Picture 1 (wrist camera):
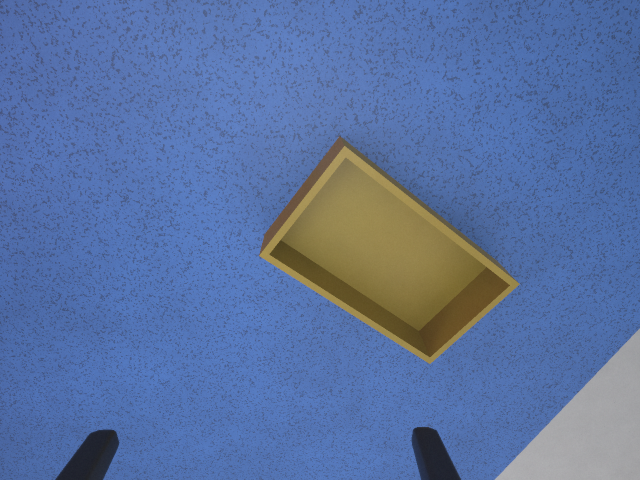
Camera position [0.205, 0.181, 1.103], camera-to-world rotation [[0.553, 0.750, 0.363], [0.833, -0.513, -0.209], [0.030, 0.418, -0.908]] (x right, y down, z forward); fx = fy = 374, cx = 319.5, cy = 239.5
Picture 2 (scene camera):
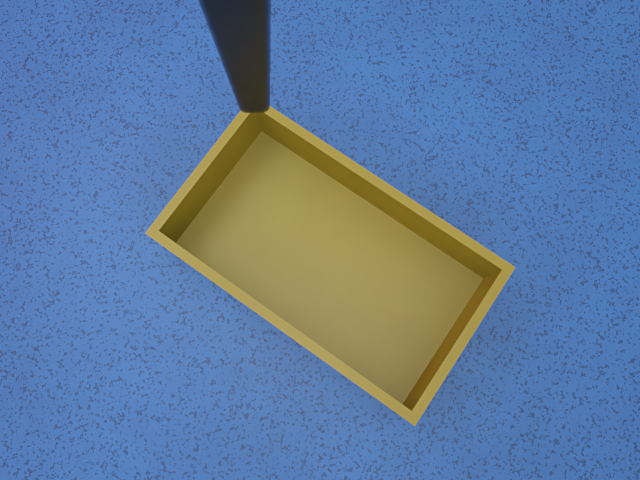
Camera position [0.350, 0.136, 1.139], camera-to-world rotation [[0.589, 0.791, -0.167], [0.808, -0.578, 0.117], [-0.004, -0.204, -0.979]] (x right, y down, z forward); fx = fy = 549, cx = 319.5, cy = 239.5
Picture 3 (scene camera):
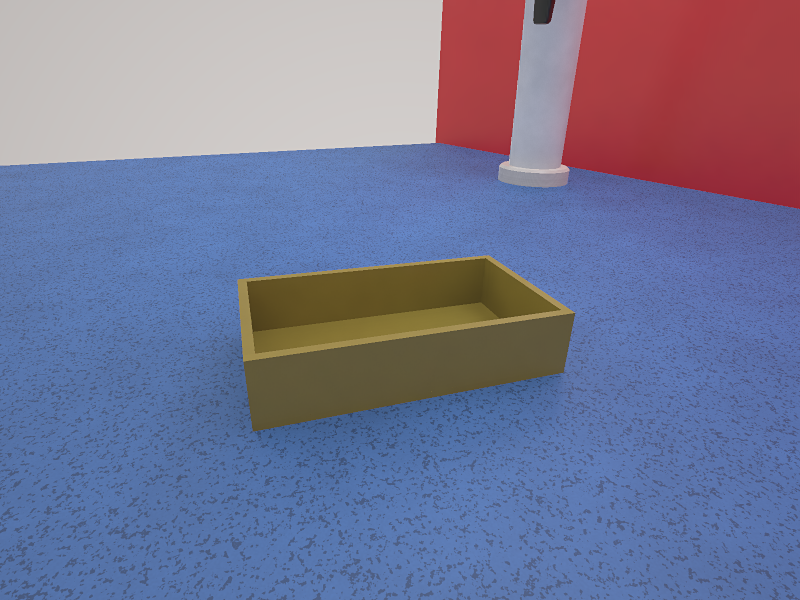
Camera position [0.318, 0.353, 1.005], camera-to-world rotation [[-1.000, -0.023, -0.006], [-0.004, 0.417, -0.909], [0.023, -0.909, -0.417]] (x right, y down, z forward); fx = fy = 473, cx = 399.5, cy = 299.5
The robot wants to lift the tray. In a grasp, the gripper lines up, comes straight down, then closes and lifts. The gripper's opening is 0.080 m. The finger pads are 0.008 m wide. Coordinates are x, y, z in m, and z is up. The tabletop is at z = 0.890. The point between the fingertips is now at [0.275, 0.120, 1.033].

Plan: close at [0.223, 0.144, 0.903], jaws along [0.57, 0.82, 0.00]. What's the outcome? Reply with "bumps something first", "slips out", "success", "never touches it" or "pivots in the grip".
bumps something first
